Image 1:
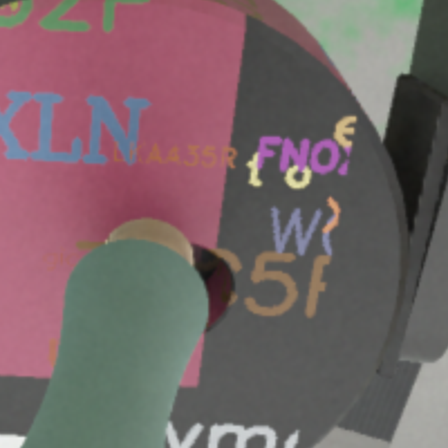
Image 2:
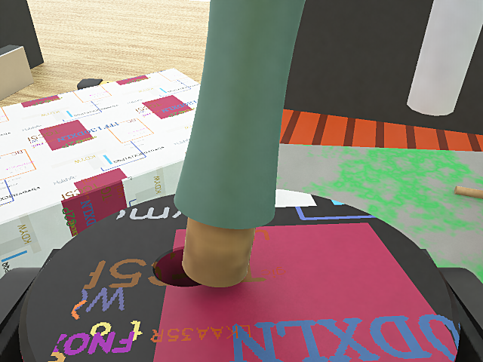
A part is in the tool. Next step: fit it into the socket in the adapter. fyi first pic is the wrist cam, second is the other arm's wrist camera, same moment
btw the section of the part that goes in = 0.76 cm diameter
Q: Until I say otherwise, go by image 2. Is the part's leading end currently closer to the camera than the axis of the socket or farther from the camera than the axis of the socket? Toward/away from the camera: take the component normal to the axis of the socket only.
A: closer
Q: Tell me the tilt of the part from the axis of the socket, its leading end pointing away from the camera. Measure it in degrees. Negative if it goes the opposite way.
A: 0
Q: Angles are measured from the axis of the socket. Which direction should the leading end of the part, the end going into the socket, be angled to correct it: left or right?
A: right
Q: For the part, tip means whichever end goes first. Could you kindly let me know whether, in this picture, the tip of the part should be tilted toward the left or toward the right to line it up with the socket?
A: The tip should be tilted toward the right.
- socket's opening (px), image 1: x=180, y=291
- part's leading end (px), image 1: x=148, y=259
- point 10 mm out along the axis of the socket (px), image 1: x=190, y=349
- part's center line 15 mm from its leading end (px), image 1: x=123, y=348
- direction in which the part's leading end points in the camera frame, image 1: [0.21, -0.47, 0.86]
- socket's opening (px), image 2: x=189, y=264
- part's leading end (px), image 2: x=214, y=268
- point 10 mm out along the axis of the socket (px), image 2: x=185, y=191
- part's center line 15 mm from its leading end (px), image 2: x=234, y=145
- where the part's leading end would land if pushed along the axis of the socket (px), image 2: x=215, y=280
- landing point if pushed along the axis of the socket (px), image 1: x=147, y=250
